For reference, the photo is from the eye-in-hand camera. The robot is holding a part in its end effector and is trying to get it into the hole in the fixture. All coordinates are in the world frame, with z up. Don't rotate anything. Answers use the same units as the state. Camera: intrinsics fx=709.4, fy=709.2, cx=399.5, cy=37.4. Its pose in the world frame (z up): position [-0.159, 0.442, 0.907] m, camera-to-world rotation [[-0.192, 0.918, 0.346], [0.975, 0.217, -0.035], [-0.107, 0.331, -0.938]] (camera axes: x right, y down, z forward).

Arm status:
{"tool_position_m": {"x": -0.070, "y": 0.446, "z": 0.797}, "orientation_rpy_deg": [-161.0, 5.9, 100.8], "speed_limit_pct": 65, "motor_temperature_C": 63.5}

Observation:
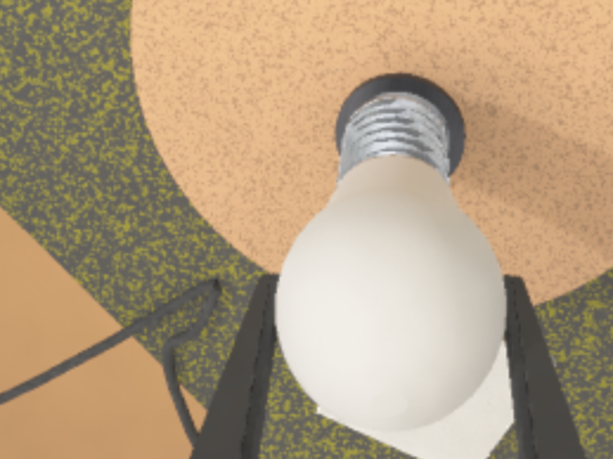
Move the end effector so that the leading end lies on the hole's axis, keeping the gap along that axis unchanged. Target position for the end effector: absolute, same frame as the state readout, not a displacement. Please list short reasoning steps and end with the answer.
Now at {"x": -0.070, "y": 0.446, "z": 0.797}
Move by {"x": 0.006, "y": 0.001, "z": 0.000}
x: -0.070 + 0.006 = -0.064
y: 0.446 + 0.001 = 0.447
z: 0.797 + 0.000 = 0.797
Answer: {"x": -0.064, "y": 0.447, "z": 0.797}

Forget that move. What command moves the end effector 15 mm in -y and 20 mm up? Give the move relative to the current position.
{"x": 0.000, "y": -0.015, "z": 0.020}
